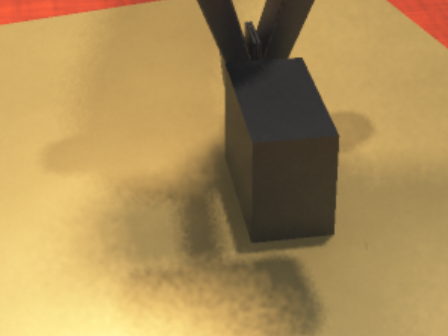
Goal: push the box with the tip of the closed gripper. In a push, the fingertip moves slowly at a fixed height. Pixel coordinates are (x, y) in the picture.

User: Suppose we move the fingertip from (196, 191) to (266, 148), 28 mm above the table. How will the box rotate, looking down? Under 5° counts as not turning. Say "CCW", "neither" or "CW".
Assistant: CCW
